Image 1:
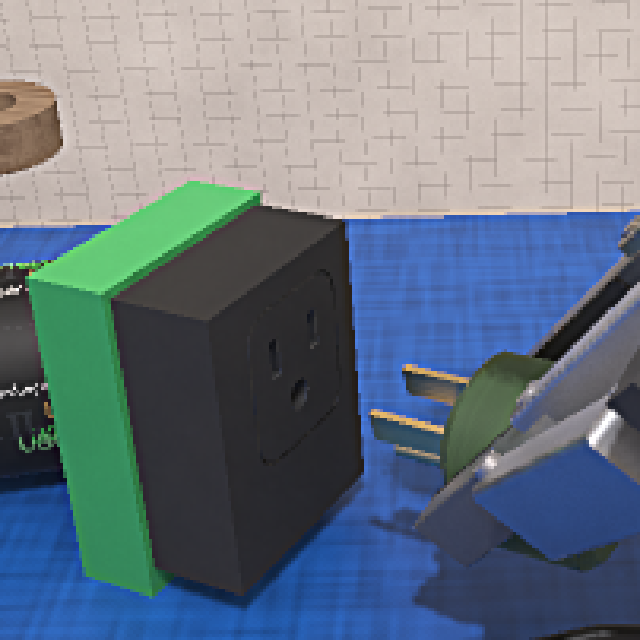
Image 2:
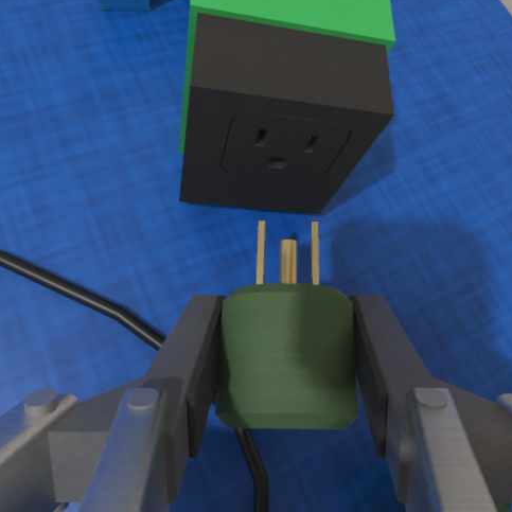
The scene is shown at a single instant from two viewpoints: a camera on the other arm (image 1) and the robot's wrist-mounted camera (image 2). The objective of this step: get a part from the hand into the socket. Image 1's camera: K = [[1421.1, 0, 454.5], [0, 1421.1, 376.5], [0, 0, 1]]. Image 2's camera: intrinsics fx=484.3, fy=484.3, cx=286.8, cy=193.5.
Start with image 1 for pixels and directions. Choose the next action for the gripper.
Turn the part 13.5° clockwise, as seen from its tail end. Move the part 5.5 mm up in the image and 8.2 mm toward the camera. Then slide it straight in.
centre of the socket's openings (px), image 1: (296, 367)
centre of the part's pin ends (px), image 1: (393, 420)
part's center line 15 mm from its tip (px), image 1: (465, 439)
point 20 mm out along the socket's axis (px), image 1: (390, 389)
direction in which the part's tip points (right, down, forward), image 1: [-0.88, -0.21, 0.42]
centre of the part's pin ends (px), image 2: (288, 232)
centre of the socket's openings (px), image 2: (282, 152)
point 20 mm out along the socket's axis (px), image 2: (282, 225)
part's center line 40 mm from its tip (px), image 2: (286, 403)
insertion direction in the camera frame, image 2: [-0.01, -0.90, 0.44]
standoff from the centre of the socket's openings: 18.1 mm
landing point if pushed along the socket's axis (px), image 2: (287, 170)
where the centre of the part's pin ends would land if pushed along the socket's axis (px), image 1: (311, 400)
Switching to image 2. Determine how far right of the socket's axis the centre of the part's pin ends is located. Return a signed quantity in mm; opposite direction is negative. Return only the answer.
1.4
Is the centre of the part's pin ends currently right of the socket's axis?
yes
